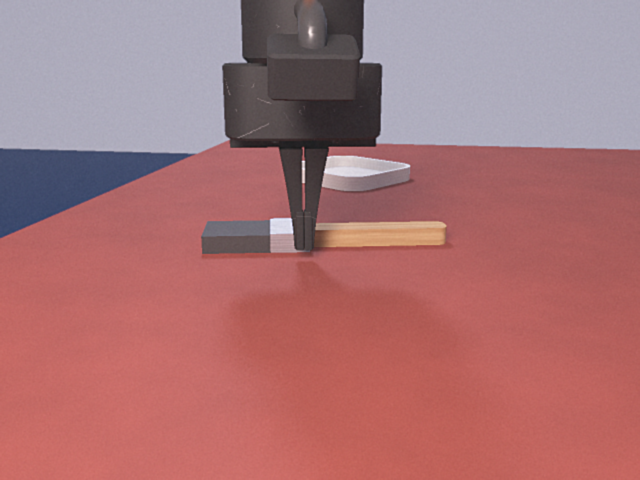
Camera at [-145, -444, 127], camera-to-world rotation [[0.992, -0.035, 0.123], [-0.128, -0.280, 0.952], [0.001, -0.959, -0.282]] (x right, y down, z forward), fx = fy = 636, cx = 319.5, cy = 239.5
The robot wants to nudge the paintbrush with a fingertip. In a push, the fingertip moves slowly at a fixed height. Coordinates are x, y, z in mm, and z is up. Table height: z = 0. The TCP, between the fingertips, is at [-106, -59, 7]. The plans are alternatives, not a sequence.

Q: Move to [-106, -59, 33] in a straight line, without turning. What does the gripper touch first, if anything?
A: Nothing

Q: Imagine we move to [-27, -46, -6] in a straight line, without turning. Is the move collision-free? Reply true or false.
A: false

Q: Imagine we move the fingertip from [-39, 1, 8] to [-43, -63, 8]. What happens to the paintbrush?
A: It slides, and turns clockwise by about 30° (seen from above).
